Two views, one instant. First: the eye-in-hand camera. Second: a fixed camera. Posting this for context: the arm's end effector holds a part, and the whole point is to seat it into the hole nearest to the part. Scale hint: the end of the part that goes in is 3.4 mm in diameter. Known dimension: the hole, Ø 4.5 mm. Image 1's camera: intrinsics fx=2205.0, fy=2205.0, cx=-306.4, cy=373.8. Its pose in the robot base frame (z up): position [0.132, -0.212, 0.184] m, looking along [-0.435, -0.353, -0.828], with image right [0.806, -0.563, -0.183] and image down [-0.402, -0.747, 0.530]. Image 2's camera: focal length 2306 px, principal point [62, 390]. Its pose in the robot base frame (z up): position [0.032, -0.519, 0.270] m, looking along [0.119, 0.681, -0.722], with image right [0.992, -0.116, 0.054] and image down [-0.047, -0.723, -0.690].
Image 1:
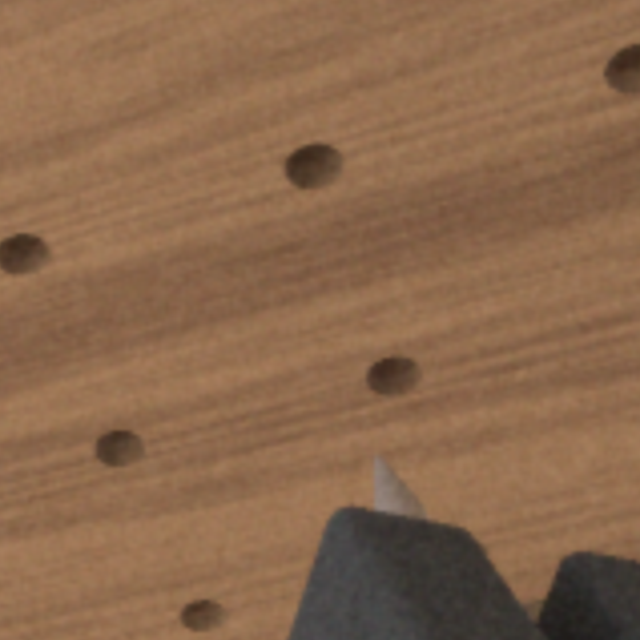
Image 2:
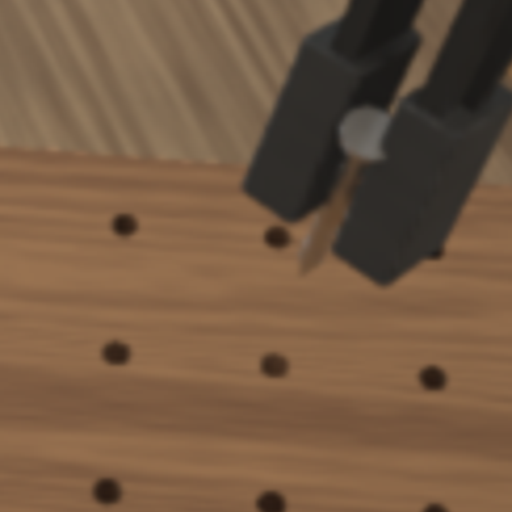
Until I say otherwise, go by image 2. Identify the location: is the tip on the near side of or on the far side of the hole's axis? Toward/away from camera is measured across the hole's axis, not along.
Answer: near side
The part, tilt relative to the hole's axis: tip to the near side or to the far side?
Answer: far side
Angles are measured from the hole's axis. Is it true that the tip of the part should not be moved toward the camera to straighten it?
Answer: No
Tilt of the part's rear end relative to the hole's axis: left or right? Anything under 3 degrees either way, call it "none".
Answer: right
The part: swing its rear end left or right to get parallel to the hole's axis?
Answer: left
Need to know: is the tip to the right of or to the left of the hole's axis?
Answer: right
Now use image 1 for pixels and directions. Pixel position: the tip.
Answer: [378, 457]
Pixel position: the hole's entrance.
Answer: [314, 166]
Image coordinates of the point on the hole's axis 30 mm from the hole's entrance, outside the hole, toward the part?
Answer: [363, 443]
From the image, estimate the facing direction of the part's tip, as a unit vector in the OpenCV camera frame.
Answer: [-0.04, -0.71, 0.70]
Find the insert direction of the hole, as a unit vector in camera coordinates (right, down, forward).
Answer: [0.09, -0.68, 0.72]
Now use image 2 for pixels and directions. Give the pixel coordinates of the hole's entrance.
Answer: [274, 365]
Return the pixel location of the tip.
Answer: [301, 275]
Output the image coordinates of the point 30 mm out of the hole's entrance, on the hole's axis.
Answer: [300, 248]
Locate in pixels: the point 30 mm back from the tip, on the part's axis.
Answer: [357, 160]
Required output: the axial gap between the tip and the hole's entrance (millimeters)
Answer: 28 mm
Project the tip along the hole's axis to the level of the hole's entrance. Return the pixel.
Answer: [277, 384]
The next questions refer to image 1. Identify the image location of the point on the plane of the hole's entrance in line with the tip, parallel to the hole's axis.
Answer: [330, 196]
